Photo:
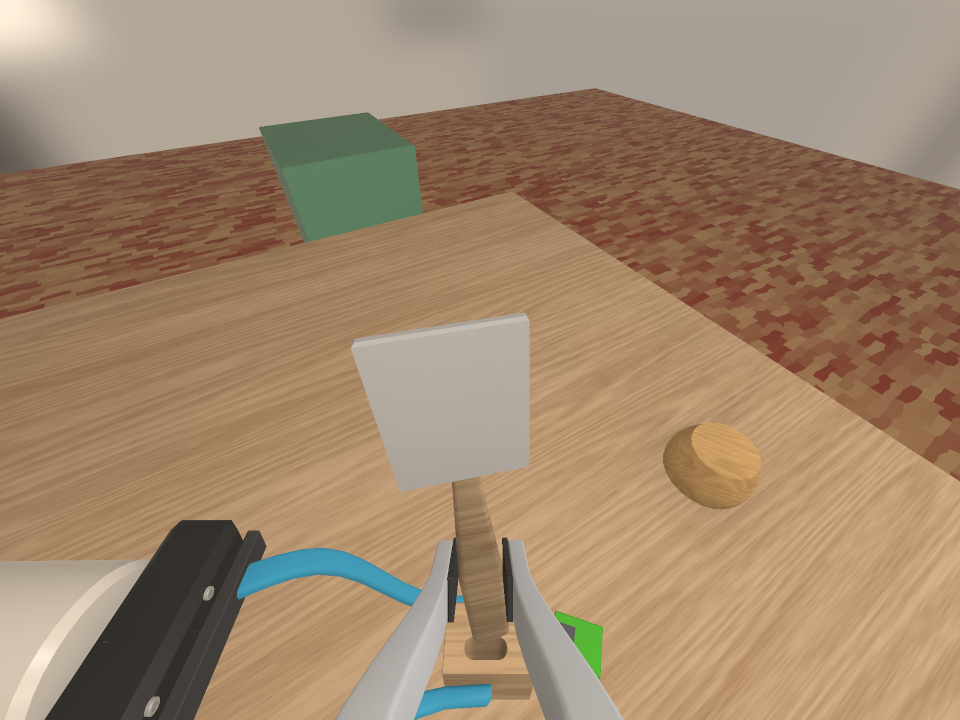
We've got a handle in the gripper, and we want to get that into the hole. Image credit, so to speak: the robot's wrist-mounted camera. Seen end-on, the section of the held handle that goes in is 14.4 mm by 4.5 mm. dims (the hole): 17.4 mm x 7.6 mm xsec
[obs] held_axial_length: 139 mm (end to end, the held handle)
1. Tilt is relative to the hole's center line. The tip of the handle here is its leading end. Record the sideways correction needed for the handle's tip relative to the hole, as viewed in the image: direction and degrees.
Left, 4°
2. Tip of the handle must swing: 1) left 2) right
1
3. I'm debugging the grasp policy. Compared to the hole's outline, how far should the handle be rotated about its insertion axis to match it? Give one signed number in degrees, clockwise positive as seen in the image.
10°
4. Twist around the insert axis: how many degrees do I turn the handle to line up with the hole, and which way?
10°, clockwise
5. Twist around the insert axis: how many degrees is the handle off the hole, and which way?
10°, counterclockwise
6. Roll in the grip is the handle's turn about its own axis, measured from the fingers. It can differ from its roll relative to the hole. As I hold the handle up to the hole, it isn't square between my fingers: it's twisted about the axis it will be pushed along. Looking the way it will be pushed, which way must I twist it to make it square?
Clockwise
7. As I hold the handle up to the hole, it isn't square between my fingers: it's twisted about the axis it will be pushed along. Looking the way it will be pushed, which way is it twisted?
Counterclockwise
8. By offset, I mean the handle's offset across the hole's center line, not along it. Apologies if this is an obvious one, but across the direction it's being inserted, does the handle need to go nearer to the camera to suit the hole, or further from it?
nearer
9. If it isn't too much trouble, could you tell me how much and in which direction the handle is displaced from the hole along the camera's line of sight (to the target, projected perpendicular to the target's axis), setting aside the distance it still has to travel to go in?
1.6 mm away from the camera
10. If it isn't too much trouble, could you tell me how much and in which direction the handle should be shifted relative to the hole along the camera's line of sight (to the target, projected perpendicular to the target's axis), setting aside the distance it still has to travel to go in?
1.6 mm toward the camera
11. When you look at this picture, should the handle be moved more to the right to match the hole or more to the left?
left
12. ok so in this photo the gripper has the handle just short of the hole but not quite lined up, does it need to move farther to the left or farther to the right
farther to the left
